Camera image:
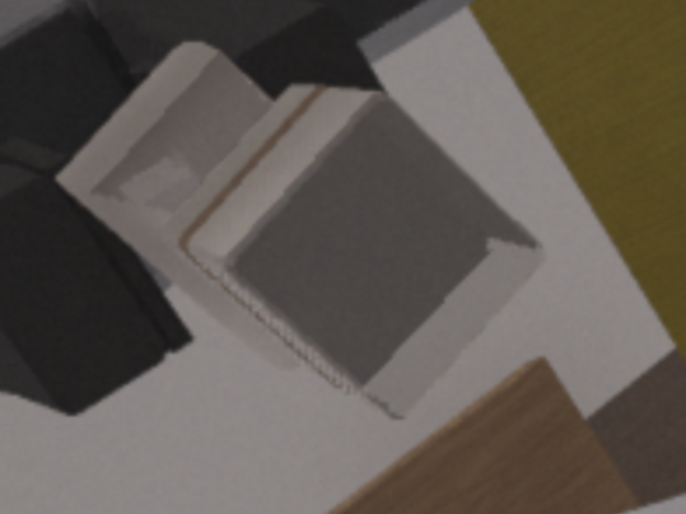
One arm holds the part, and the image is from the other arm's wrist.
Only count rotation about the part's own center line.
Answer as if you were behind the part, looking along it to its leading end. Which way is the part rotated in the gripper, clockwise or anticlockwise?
clockwise
